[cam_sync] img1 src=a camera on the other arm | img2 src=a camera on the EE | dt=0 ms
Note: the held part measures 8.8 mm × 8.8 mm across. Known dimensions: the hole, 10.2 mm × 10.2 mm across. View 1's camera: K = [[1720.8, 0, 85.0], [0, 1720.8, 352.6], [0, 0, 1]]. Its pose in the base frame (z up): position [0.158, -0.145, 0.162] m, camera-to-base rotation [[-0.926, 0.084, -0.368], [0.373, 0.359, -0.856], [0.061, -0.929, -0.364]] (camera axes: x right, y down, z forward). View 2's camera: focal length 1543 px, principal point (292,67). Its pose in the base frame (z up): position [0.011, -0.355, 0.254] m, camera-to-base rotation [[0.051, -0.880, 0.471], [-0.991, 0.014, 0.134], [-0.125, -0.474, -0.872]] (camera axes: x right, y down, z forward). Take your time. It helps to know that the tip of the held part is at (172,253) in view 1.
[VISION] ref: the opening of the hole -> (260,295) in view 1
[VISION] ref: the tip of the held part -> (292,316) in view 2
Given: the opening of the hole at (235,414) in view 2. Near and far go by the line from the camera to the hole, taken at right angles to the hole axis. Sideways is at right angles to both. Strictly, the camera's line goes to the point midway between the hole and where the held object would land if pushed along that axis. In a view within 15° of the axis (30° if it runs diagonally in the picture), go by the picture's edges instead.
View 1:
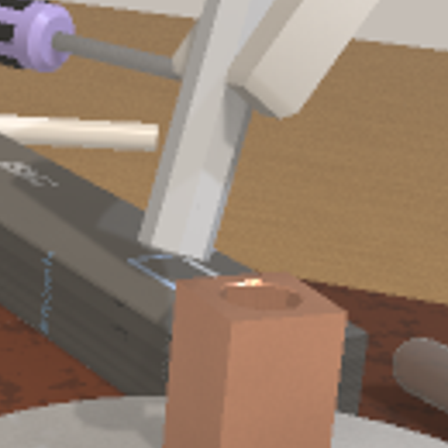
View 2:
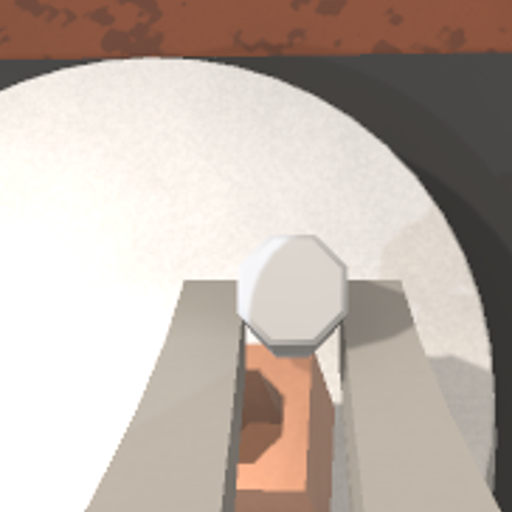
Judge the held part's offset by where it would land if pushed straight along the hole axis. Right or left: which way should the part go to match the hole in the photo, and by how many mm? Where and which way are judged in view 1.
Right, 12 mm
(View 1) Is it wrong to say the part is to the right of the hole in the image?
Yes
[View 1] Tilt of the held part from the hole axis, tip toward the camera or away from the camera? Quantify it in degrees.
15° toward
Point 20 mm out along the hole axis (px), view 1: (276,141)
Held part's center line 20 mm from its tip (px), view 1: (216,100)
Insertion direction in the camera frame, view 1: [-0.06, 0.93, 0.36]
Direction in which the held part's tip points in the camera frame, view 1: [-0.27, 0.95, 0.13]
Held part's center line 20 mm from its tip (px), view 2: (292,306)
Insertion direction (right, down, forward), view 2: [0.12, 0.47, 0.87]
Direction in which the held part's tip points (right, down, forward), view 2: [0.00, 0.20, 0.98]
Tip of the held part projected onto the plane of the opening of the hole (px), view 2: (297,328)
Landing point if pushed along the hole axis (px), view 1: (170,284)
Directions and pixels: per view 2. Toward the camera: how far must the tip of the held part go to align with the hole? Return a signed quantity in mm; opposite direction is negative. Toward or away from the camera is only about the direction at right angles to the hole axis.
+6
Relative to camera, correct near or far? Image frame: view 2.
Near
